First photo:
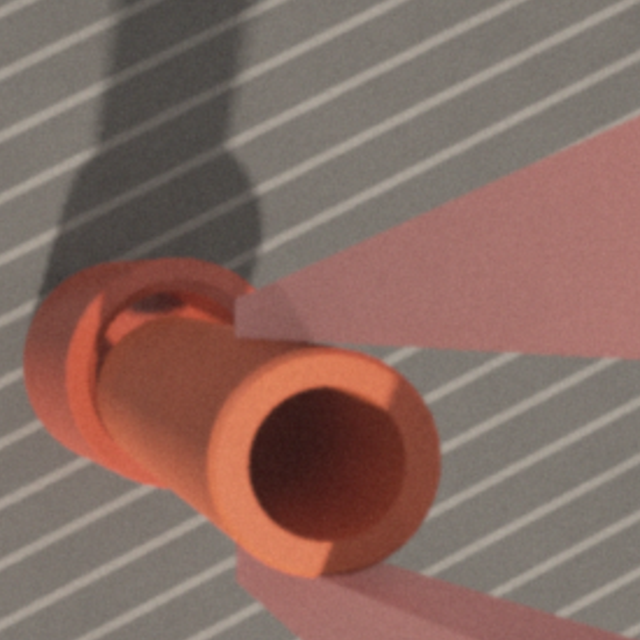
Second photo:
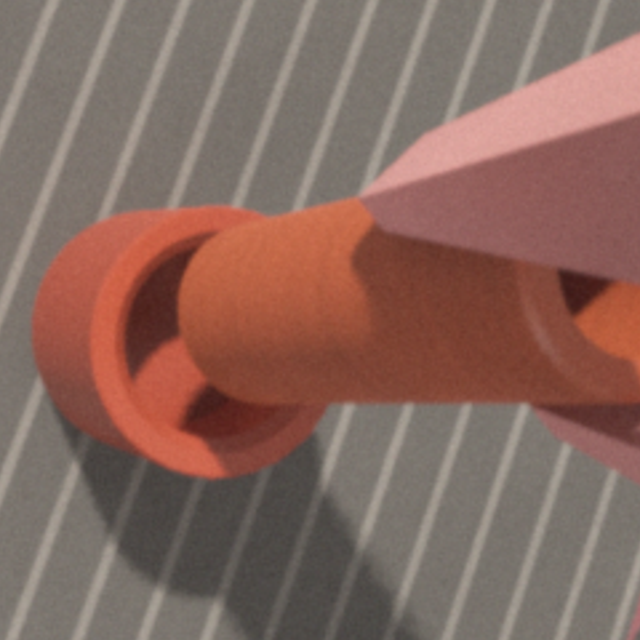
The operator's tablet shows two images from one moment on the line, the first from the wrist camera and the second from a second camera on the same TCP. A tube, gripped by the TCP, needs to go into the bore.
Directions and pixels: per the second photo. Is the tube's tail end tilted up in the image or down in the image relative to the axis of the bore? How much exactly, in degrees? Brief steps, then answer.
Tip at (260, 312)
50 mm back along its center line: (464, 288)
If it were straight, that would be at (436, 331)
The difference has a component of 46.1 px up in the image
At about 8.93 px/mm, that's 46.1 / 8.93 = 5.2 mm
Its tail end leans asin(5.2 / 50) = 6° that way, so its tip points down in the image
So: up, 6 deg
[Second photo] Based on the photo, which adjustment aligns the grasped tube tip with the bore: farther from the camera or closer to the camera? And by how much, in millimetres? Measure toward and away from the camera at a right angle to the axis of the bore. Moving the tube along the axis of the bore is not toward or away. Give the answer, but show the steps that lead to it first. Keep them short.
The second photo: tip at (260, 312), bore at (221, 342)
The first photo: tip at (175, 392), bore at (179, 374)
Let g be the gap along the axis, d the offset away from the second photo's camera, and s the offset downward in the second photo
s ≈ -5.0 mm
In the second photo it looks 4.9 mm out along the axis: 0.37 g + 0.93 d + 0.03 s = 4.9
In the first photo it looks -0.2 mm out along the axis: 0.33 g - 0.74 d + 0.59 s = -0.2
Solving: g = 10.8 mm, d = 1.1 mm
So: closer, 1.1 mm
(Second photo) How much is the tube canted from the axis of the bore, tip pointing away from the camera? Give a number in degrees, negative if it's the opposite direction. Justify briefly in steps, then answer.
Tip at (260, 312)
50 mm back along its center line: (464, 288)
If it were straight, that would be at (436, 331)
The difference has a component of 24.4 px farther from the camera
At about 8.04 px/mm, that's 24.4 / 8.04 = 3.0 mm
Its tail end leans asin(3.0 / 50) = 3° that way, so its tip points closer to the camera
So: -3
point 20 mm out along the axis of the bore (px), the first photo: (221, 382)
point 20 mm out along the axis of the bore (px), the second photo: (275, 350)
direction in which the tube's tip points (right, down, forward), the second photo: [-0.32, 0.14, 0.94]
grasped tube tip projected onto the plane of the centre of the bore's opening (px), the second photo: (232, 309)
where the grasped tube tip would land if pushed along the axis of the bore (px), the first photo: (154, 387)
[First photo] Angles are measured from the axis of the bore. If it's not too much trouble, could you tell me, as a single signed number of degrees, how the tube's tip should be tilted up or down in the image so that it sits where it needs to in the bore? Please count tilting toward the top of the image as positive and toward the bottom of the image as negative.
-3°
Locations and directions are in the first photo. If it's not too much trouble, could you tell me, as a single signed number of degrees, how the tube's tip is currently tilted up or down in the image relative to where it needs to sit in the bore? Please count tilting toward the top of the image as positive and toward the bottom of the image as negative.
+3°
